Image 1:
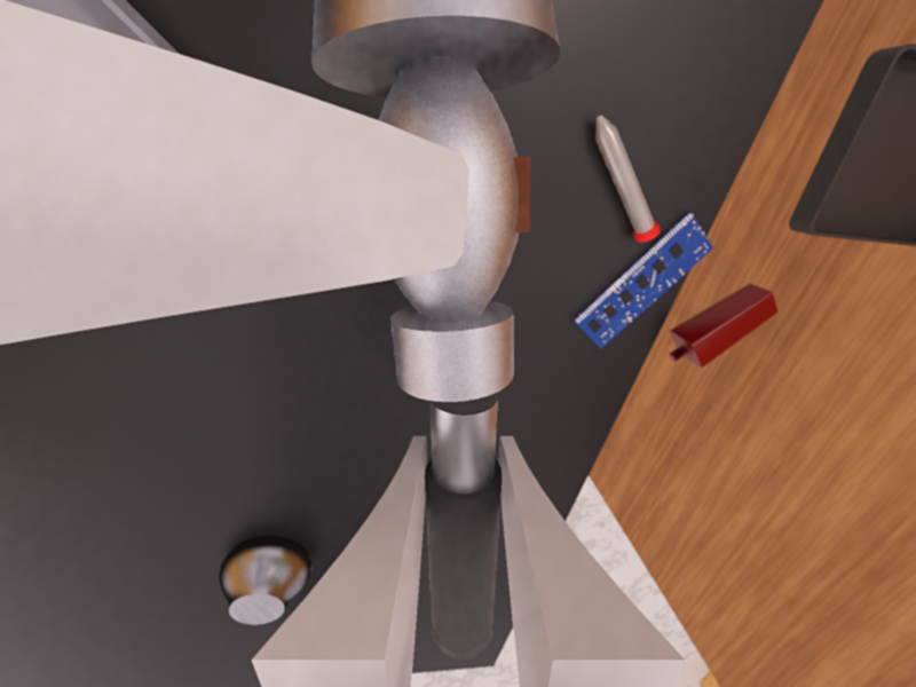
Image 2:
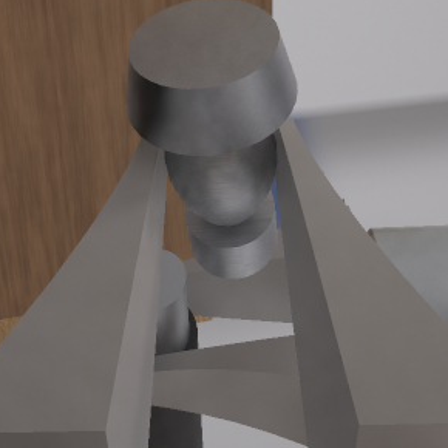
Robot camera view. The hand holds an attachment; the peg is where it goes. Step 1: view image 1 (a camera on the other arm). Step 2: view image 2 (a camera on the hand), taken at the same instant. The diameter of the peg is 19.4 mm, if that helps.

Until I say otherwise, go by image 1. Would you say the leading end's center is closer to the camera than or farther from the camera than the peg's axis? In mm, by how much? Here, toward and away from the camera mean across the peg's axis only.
Closer, 23.7 mm
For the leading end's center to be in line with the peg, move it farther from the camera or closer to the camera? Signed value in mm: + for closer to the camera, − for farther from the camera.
-23.7
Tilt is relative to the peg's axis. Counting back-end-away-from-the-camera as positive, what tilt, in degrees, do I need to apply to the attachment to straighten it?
-6 degrees
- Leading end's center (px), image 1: [455, 375]
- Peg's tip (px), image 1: [463, 395]
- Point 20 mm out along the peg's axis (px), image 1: [464, 330]
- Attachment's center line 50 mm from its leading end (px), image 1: [438, 96]
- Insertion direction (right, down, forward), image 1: [0.00, 0.89, 0.45]
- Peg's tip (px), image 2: [153, 278]
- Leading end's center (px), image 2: [233, 237]
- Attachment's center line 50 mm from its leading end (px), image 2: [213, 102]
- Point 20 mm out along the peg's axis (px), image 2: [148, 232]
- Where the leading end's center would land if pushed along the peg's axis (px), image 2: [233, 283]
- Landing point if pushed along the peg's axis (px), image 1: [455, 451]
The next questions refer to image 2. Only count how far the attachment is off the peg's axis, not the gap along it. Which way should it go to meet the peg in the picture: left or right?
Left
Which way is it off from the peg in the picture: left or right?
Right
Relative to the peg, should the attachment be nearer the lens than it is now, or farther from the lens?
Farther
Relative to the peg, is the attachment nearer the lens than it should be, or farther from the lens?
Nearer
